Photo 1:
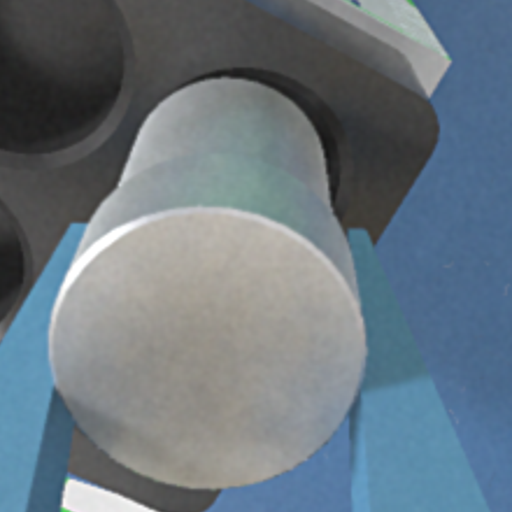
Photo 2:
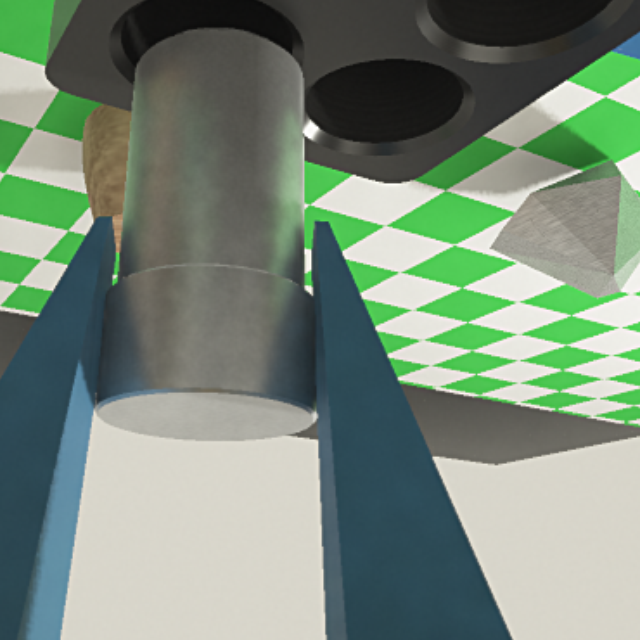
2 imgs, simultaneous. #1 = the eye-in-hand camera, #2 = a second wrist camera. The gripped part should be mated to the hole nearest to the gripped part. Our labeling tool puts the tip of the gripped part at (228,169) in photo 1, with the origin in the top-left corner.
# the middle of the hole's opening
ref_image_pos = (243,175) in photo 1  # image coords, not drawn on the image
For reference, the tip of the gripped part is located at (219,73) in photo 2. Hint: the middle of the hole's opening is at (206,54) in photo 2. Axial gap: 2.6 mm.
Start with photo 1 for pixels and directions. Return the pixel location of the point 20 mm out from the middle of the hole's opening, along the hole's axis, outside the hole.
(240,220)

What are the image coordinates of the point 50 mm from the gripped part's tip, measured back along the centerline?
(212,306)

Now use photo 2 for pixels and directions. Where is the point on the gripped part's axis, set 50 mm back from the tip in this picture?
(209,339)

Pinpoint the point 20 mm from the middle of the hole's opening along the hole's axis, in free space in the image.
(202,151)

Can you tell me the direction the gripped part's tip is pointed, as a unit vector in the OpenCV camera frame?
[0.02, -0.91, 0.41]

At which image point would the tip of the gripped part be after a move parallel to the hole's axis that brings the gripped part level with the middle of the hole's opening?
(220,60)

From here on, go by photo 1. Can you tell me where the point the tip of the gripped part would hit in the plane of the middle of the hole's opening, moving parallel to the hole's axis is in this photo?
(229,164)

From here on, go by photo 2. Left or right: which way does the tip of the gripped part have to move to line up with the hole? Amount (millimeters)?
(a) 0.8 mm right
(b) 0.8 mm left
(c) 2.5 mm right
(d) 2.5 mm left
d

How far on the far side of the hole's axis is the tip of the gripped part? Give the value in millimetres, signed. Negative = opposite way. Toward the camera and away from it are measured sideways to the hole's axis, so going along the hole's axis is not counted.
1.7

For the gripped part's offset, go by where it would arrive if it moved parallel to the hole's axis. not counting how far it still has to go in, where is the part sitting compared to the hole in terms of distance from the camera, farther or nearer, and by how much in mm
farther, 1.7 mm

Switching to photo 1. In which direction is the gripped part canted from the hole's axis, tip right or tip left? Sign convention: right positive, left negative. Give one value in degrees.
0

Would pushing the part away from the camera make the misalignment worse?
No

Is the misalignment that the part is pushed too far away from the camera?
No
